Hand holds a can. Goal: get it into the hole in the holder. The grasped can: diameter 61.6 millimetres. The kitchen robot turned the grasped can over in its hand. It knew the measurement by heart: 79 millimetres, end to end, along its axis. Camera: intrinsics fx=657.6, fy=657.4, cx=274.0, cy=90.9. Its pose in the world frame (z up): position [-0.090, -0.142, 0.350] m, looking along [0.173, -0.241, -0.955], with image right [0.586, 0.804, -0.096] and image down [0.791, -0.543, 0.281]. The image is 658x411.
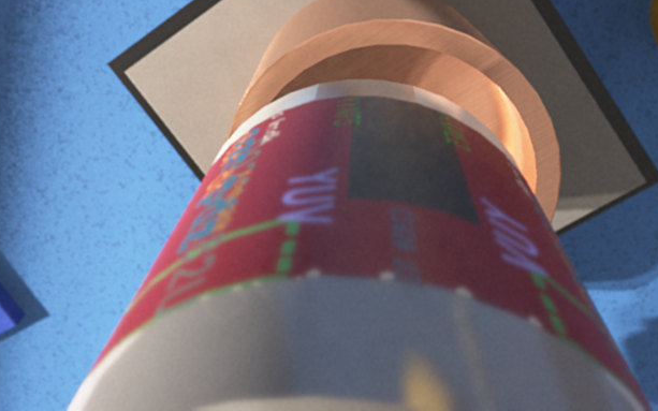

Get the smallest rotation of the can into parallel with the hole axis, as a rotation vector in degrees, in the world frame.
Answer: [-2, 1, 0]
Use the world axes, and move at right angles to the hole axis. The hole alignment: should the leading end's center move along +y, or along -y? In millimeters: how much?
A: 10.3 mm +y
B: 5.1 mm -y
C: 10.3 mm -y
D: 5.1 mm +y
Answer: D
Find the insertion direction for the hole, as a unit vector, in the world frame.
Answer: [0.00, 0.00, -1.00]
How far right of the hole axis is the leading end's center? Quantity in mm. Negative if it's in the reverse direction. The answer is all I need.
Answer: -6.1
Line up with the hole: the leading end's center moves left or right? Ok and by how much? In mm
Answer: right, 6.1 mm
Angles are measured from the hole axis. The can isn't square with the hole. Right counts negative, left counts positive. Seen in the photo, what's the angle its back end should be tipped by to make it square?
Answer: -2°
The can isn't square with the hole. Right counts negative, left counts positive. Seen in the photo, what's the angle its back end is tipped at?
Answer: 2°
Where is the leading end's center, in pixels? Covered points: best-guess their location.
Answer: (361, 235)
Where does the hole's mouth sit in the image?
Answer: (387, 184)
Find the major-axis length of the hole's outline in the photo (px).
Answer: 291 px
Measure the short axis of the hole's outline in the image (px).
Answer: 264 px
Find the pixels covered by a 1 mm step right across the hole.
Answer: 4.6
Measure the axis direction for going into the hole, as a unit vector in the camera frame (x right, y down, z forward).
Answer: [0.10, -0.28, 0.95]
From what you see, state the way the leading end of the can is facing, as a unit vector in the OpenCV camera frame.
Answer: [0.14, -0.28, 0.95]
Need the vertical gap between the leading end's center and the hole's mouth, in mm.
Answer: 22.4 mm
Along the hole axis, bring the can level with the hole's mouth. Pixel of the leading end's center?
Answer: (358, 185)
